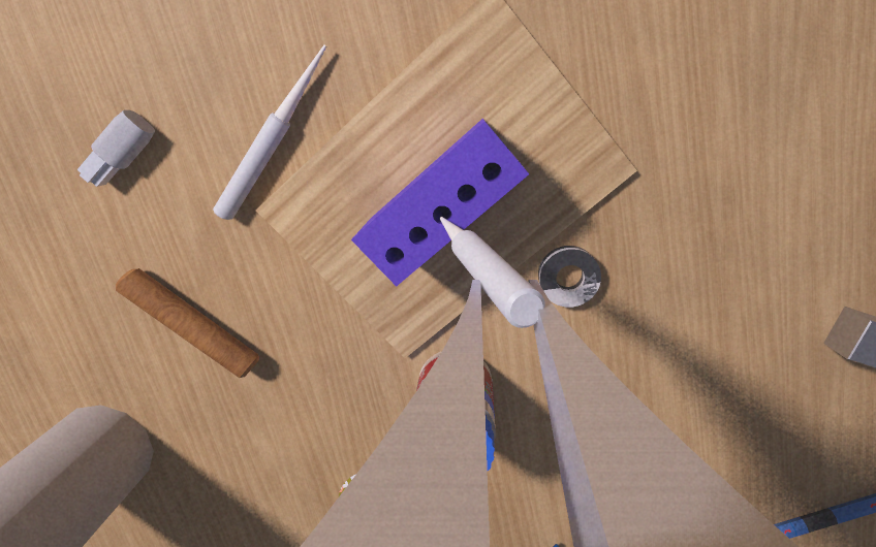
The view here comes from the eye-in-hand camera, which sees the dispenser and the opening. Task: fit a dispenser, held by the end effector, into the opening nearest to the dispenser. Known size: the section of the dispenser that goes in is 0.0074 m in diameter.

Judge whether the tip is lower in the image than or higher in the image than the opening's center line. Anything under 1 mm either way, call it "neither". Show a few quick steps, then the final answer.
Tip at (441, 218), opening at (442, 215)
Gap along the axis ≈ 0.3 mm
Pushed straight in, it lands at (441, 218)
Its miss has a component of 3.3 px down in the image
Scale that way ≈ 2.27 px/mm
Offset = 3.3 / 2.27 = 1.5 mm
Answer: Lower

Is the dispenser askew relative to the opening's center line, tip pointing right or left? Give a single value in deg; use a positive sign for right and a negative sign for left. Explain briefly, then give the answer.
Tip at (441, 218)
50 mm back along its center line: (471, 250)
If it were straight, that would be at (432, 252)
The difference has a component of 39.3 px right
At about 2.99 px/mm, that's 39.3 / 2.99 = 13.1 mm
Its tail end leans asin(13.1 / 50) = 15° that way, so its tip points left
Answer: -15

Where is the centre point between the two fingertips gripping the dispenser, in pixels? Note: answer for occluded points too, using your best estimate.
(504, 286)

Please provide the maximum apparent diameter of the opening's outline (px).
19 px

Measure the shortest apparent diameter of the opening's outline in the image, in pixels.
18 px

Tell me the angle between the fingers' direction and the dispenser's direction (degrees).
16°

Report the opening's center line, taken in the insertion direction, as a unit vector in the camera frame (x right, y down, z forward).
[0.00, -0.27, 0.96]

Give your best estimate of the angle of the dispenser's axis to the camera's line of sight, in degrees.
17°

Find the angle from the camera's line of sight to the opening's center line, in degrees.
13°

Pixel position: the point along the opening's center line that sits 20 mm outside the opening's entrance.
(439, 226)

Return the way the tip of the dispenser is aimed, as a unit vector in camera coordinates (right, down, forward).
[-0.26, -0.26, 0.93]
